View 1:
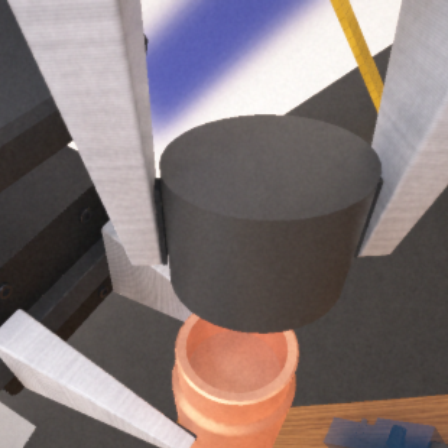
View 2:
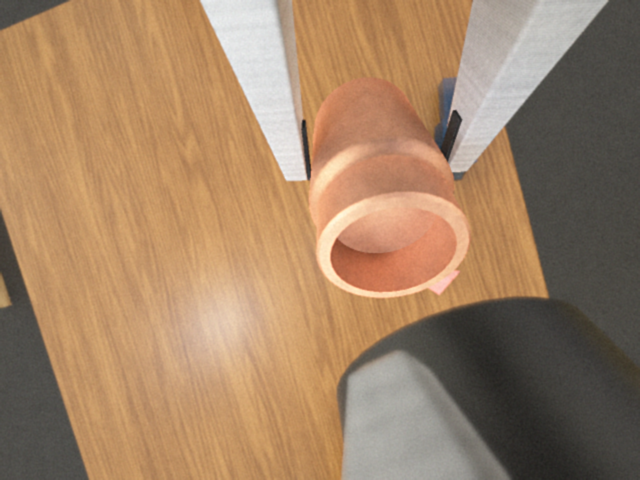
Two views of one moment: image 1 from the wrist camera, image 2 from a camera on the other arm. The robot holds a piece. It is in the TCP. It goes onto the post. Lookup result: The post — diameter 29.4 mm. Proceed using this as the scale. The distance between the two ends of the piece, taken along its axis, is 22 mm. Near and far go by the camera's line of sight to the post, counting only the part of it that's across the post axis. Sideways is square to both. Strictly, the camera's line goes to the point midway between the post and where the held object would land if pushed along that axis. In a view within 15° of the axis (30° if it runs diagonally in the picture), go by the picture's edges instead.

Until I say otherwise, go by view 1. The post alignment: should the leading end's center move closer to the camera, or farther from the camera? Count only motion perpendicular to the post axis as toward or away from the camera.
closer

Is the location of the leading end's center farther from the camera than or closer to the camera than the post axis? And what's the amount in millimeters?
farther, 4.5 mm

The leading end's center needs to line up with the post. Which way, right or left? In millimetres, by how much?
left, 1.9 mm

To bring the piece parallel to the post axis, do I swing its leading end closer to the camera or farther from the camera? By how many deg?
farther, 9 deg

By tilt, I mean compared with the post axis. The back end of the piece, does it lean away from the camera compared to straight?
Yes

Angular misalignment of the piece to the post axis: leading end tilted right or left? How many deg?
right, 1 deg
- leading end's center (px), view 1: x=254, y=270
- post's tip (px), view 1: x=236, y=346
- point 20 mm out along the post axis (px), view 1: x=241, y=294
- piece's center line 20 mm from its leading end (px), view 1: x=265, y=171
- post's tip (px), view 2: x=391, y=256
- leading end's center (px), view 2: x=454, y=373
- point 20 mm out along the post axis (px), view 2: x=415, y=359
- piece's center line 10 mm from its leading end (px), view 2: x=499, y=464
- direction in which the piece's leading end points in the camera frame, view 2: [-0.12, -0.63, 0.77]
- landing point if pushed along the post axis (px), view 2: x=417, y=255
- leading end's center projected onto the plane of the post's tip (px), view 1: x=246, y=331
